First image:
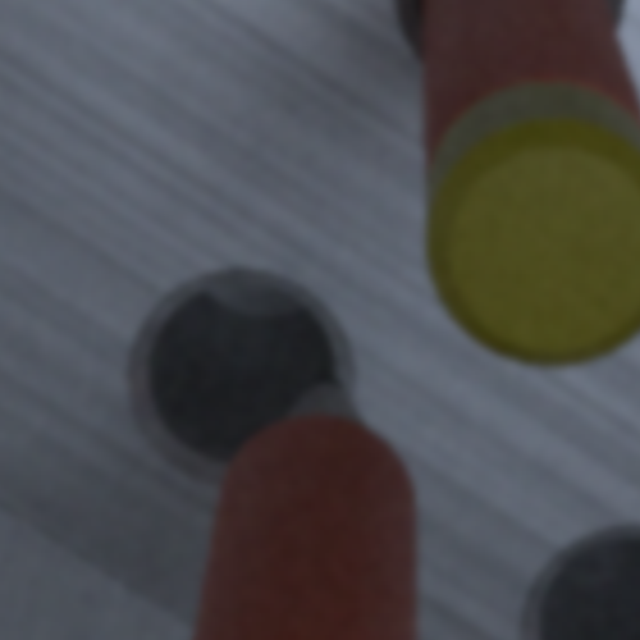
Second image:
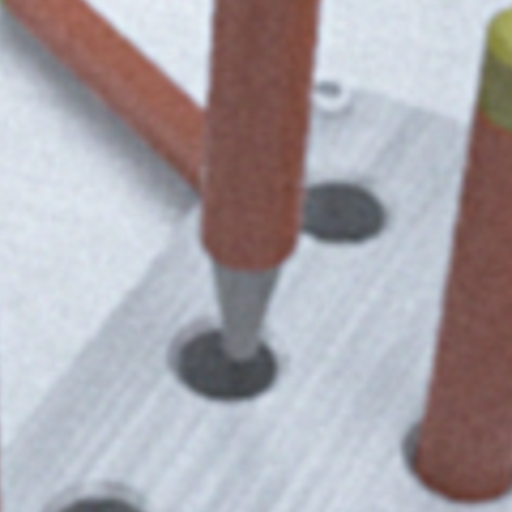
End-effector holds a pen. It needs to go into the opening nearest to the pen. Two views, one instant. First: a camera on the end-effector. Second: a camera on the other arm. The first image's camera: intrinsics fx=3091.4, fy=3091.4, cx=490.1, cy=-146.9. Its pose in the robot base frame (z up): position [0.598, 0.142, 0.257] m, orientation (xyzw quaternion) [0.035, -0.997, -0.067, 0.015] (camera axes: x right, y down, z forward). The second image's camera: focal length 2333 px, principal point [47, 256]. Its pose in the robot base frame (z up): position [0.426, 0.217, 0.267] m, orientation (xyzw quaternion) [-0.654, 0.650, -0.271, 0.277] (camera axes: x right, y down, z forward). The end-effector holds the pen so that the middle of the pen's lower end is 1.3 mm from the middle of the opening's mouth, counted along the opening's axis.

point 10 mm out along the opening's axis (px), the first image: [231, 432]

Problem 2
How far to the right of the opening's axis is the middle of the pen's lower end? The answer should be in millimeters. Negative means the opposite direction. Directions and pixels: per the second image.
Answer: 1.2
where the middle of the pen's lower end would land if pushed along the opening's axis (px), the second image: [236, 392]

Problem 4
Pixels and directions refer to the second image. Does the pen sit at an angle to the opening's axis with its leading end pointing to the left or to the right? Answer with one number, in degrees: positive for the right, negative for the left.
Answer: 0
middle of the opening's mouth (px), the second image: [228, 357]

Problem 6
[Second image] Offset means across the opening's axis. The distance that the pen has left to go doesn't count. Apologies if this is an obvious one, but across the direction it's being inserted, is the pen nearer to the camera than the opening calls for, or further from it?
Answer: nearer

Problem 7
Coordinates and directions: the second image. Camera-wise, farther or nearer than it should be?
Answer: Nearer
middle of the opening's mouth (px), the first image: [241, 379]
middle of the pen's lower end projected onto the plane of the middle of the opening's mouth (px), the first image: [329, 373]
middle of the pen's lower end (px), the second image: [237, 384]
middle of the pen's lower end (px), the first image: [329, 380]
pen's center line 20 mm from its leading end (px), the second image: [247, 254]
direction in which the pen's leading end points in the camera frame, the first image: [-0.02, -0.14, 0.99]
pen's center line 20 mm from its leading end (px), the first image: [319, 494]

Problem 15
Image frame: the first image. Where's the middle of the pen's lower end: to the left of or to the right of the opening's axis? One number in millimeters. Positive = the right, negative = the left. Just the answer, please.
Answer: 5.2
